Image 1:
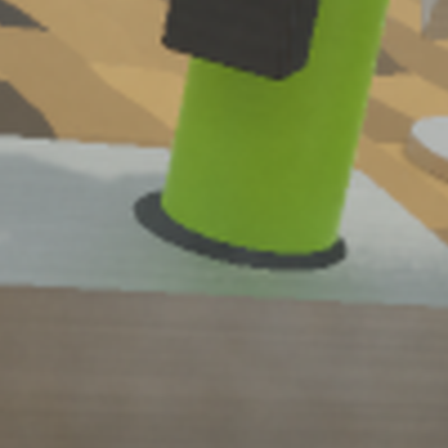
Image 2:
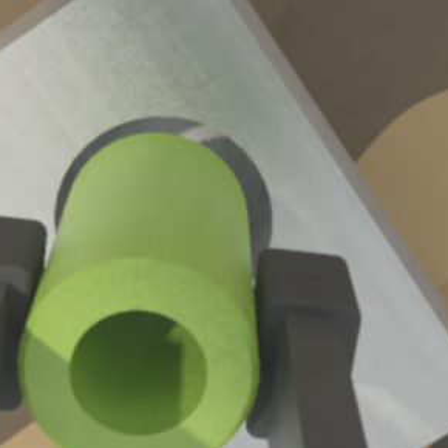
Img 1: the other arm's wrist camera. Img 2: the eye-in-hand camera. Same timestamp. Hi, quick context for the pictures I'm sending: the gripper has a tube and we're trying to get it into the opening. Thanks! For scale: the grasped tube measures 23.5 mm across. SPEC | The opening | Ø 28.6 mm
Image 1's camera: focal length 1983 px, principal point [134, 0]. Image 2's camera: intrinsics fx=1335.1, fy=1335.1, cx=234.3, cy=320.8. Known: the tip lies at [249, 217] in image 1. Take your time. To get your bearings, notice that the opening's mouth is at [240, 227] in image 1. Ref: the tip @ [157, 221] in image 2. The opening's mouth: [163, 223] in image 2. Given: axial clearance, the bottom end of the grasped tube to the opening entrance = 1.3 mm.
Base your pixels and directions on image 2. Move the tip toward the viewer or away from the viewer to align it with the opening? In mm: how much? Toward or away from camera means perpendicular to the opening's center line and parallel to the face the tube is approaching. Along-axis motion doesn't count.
0.7 mm away

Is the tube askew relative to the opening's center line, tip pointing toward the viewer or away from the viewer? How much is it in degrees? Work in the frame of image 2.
0 degrees
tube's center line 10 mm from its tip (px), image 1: [264, 146]
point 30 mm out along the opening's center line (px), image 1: [285, 8]
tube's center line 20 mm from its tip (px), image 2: [150, 275]
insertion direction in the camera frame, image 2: [-0.02, -0.39, 0.92]
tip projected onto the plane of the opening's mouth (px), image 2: [157, 217]
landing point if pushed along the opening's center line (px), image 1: [247, 227]

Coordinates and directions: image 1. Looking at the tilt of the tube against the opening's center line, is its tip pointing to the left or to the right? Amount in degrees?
0 degrees
